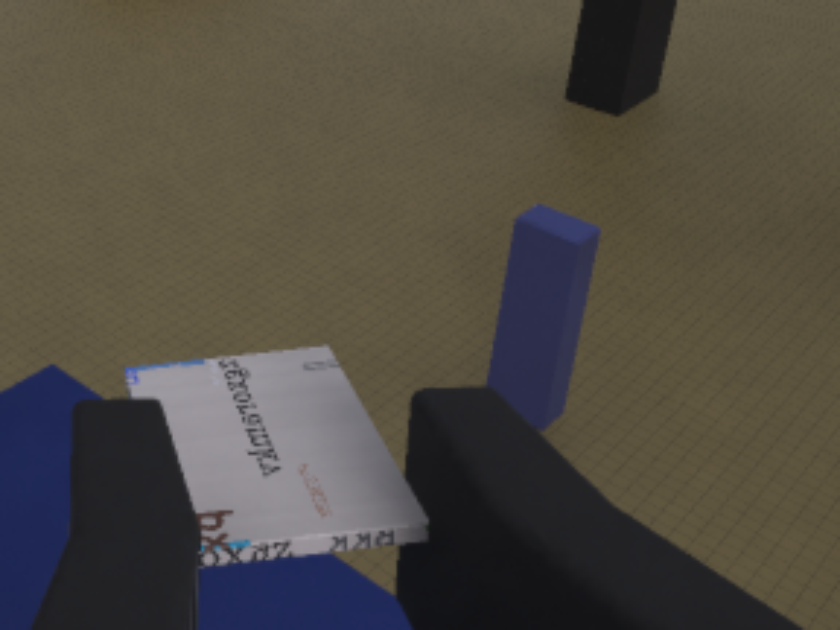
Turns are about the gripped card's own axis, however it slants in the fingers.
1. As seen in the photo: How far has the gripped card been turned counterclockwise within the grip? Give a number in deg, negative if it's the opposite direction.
5
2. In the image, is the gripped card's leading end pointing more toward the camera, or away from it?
Away
